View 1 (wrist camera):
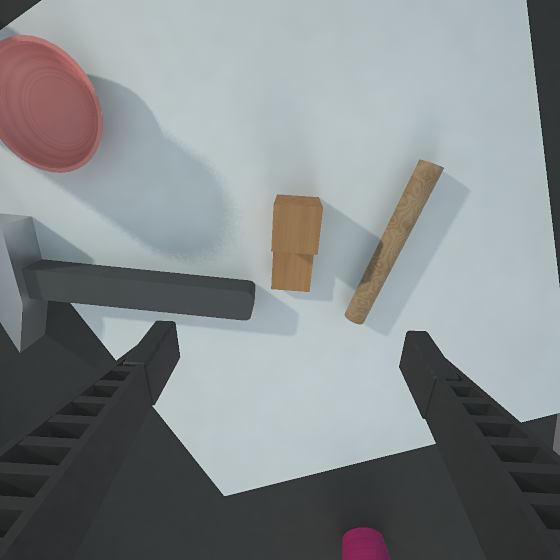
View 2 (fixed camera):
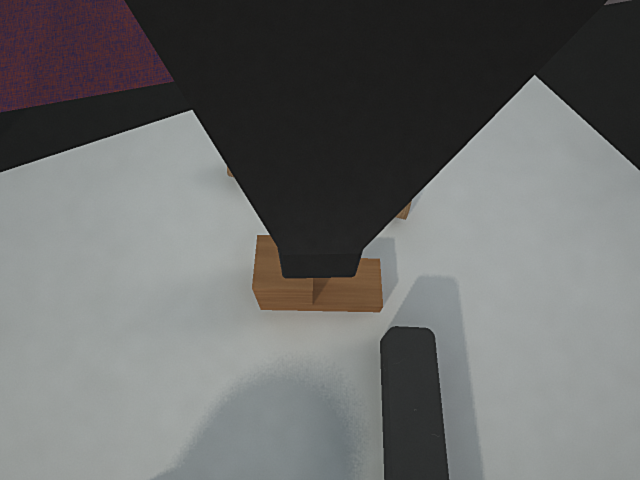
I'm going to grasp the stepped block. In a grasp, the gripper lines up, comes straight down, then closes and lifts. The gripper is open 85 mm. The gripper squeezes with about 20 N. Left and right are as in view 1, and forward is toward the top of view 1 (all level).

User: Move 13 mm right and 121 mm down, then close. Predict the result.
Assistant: It's held firmly, and lifts cleanly.

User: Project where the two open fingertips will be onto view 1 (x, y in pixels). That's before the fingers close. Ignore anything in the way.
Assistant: [252, 245] and [368, 249]

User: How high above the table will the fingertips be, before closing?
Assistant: 30 mm
